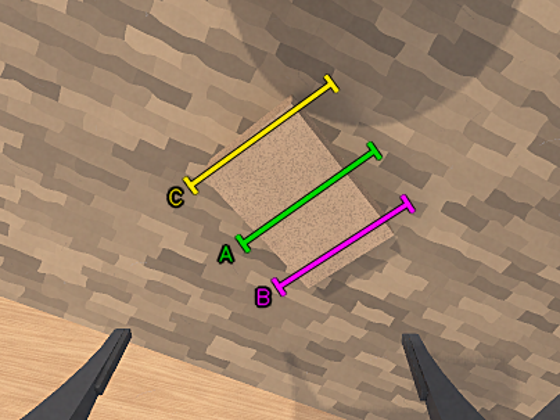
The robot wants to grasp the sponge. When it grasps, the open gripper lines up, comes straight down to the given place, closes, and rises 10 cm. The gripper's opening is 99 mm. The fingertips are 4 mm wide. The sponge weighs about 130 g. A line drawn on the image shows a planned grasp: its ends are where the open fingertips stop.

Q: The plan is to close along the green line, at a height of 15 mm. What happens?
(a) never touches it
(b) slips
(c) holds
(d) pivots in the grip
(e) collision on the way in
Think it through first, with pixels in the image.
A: Open fingertips: (242, 243) and (374, 150)
Way in: clear.
The fingers overlap it by 12 mm from their tips.
Width at the pads: 62 mm
Once gripped, the pads press on it head-on.
Weight: about 130 g
Center of mass: (300, 195), 4 mm horizontally from the middle of where it's gripped
The pads can hold that.
Answer: c
